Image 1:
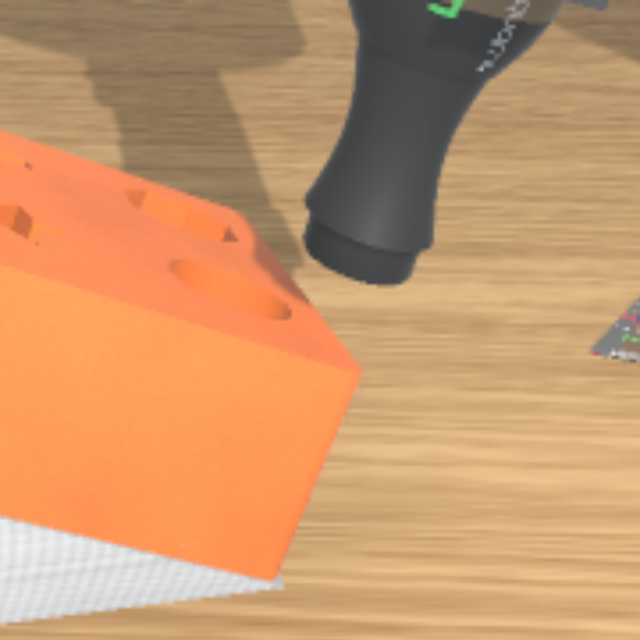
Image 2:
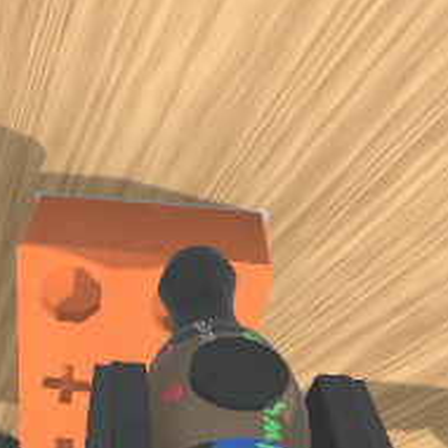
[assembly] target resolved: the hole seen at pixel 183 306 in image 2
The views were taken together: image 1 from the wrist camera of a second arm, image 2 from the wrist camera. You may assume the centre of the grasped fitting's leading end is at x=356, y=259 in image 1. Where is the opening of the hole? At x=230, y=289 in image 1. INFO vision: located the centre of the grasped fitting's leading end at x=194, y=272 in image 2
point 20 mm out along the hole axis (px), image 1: x=277, y=164
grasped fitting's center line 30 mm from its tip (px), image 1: x=418, y=69
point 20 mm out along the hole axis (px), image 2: x=182, y=343
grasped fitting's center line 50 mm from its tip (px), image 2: x=215, y=404
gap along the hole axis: 10.6 mm
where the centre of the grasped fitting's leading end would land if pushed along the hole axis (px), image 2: x=194, y=254
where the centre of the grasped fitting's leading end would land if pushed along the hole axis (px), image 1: x=330, y=321
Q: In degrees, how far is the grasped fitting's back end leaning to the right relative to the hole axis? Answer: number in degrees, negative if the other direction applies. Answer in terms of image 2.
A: 6
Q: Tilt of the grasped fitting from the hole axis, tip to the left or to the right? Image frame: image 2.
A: left
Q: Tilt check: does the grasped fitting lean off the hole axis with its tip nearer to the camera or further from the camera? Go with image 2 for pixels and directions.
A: nearer
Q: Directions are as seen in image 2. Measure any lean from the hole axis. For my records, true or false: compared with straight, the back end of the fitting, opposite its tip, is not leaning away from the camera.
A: False
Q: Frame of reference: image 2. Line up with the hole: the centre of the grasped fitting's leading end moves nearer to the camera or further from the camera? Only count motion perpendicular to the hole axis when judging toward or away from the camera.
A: further
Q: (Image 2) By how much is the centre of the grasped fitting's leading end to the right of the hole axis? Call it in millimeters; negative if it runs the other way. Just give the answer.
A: 3.1
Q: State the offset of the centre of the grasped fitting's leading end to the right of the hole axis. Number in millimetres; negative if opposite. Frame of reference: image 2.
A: 3.1
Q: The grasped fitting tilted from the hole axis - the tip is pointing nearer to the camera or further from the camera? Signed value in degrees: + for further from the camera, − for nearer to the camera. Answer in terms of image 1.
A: 9
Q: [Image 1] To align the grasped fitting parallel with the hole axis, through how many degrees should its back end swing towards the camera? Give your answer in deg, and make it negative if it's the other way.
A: -9
